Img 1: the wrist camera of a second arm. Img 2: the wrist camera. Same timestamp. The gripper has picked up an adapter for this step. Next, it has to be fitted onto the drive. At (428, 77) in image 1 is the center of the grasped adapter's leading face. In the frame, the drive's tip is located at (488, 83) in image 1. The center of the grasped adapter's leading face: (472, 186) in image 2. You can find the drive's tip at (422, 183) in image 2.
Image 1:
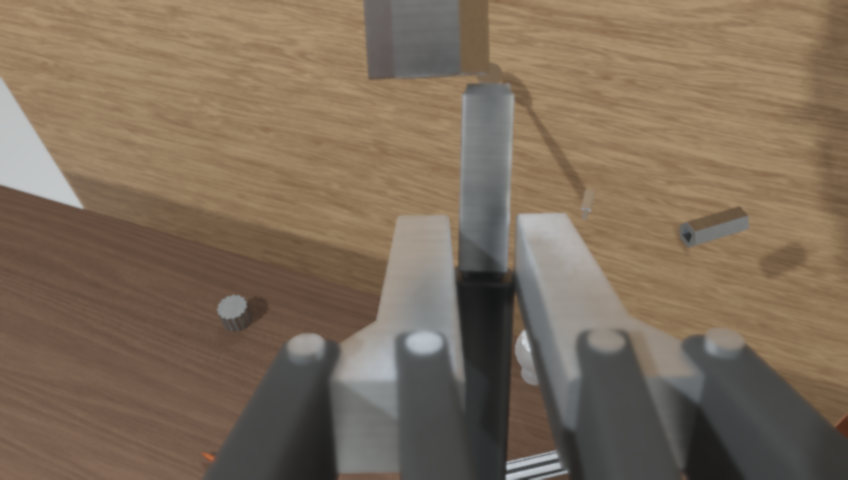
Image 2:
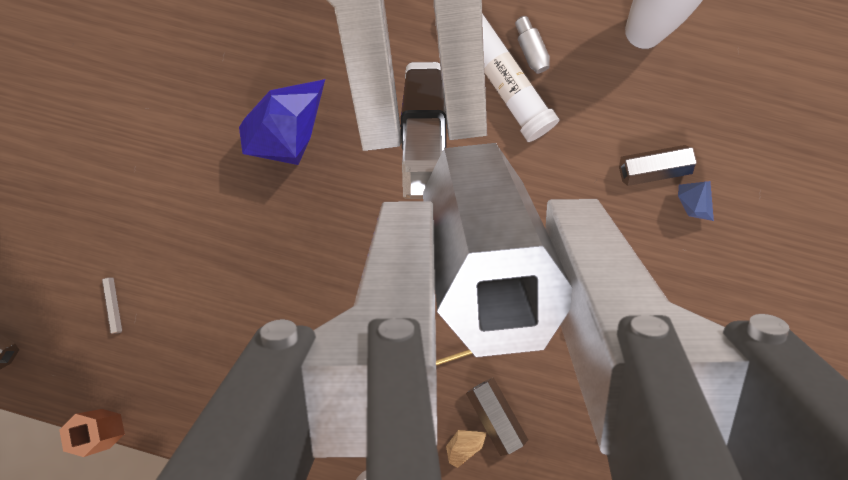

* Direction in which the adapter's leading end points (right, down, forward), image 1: [0.04, 0.97, 0.23]
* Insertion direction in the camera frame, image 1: [-0.01, 0.97, 0.24]
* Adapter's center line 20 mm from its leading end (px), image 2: (483, 224)
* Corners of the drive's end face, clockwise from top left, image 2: (405, 167), (439, 166), (440, 198), (406, 198)
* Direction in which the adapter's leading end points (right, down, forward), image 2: [-0.05, -0.46, 0.89]
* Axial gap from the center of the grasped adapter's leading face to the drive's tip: 1 mm
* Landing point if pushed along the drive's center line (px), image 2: (472, 184)
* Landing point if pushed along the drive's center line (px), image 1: (428, 82)
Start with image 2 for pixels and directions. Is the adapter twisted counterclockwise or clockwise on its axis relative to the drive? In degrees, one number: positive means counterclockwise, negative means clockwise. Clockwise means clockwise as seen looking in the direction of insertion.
4
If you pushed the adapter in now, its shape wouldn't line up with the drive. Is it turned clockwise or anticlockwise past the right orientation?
It's turned anticlockwise past it.
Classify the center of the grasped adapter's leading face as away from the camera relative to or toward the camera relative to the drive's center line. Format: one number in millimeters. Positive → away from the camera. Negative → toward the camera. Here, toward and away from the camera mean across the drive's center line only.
1
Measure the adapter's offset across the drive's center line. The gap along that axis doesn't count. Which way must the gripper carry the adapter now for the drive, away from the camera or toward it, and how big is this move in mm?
Toward the camera, 1 mm.
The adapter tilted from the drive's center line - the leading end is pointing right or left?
Left
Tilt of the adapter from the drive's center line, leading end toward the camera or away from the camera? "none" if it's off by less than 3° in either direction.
none
